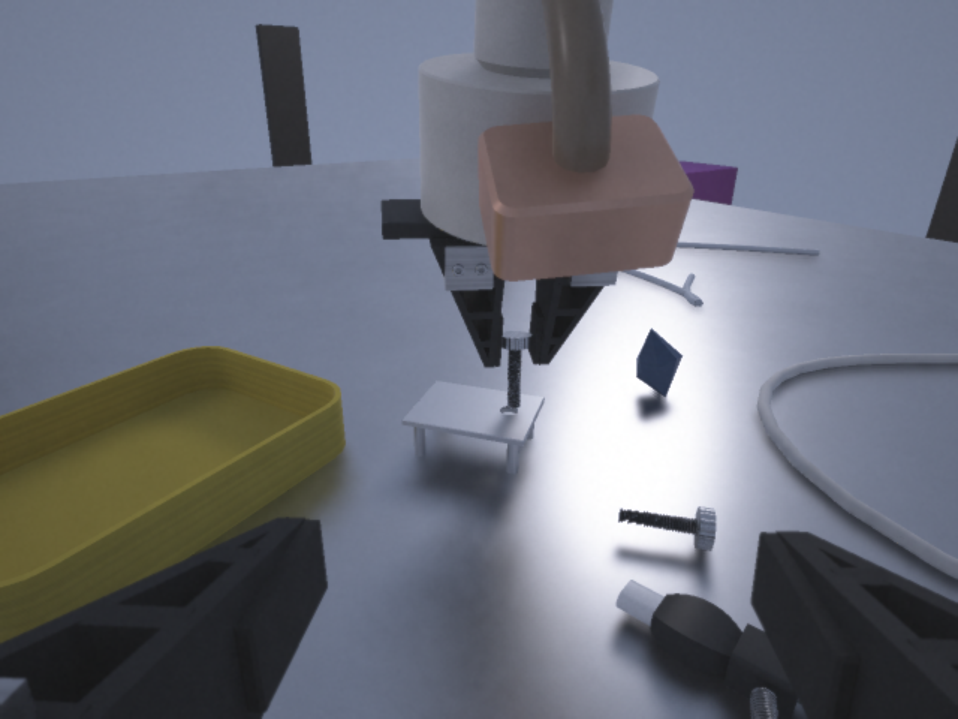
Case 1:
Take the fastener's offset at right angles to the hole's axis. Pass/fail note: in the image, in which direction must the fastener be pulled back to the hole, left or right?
Left

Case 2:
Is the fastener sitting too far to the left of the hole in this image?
No

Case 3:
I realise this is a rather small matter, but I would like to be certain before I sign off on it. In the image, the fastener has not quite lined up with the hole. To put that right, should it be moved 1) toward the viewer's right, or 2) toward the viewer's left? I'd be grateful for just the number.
2

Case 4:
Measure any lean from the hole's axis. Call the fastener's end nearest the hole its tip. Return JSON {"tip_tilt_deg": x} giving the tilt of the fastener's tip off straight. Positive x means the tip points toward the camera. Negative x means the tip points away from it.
{"tip_tilt_deg": 9}

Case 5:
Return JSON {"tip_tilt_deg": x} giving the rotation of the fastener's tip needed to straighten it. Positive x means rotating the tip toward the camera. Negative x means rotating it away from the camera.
{"tip_tilt_deg": -9}

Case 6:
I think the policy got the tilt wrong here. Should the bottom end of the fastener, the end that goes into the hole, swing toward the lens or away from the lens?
away
